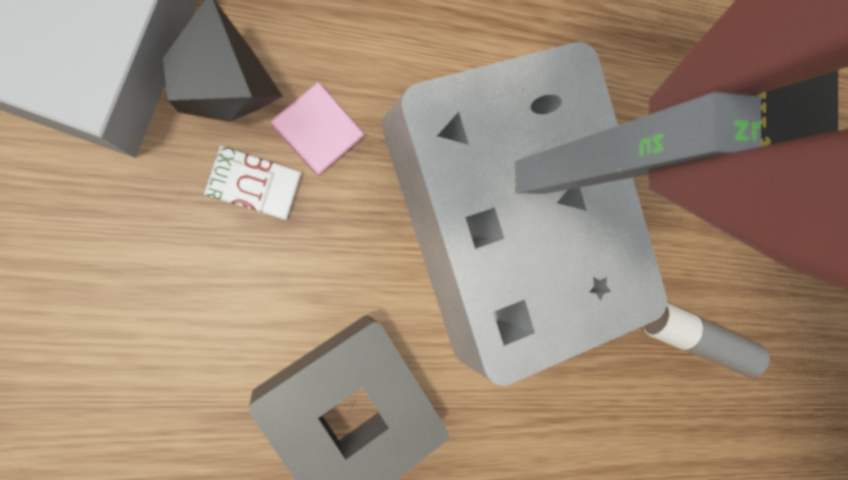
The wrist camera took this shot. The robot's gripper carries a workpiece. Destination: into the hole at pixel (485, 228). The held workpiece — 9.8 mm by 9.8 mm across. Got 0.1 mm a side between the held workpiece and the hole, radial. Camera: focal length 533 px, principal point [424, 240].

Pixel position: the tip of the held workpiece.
[529, 177]

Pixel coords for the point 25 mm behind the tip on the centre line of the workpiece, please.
[573, 166]

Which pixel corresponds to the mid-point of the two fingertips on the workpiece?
[659, 144]

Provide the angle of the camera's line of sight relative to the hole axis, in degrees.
22

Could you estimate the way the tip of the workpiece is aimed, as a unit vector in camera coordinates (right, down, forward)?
[-0.27, 0.01, 0.96]

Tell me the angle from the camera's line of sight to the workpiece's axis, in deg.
28

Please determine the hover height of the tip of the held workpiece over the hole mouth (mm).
0.2

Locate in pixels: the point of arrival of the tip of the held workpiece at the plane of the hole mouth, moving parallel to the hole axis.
[529, 177]

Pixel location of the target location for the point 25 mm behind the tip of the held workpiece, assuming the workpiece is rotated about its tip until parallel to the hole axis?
[573, 166]

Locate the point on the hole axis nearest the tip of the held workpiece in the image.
[485, 228]

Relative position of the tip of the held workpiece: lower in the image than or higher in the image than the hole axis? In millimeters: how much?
12.6 mm higher

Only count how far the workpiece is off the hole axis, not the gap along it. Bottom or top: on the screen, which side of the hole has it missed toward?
top

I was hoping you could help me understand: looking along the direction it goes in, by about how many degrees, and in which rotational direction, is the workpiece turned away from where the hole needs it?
18° clockwise

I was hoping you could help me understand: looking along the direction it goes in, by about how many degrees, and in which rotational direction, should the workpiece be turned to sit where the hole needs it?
18° counterclockwise

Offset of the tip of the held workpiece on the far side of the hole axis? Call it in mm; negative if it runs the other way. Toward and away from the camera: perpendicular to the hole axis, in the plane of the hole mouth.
+17.3

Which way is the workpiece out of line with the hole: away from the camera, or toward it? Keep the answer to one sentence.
It is out of line away from the camera.

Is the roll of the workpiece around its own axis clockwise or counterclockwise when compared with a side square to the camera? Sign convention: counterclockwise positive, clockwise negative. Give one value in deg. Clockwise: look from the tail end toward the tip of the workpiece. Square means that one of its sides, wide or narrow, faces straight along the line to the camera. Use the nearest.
-15
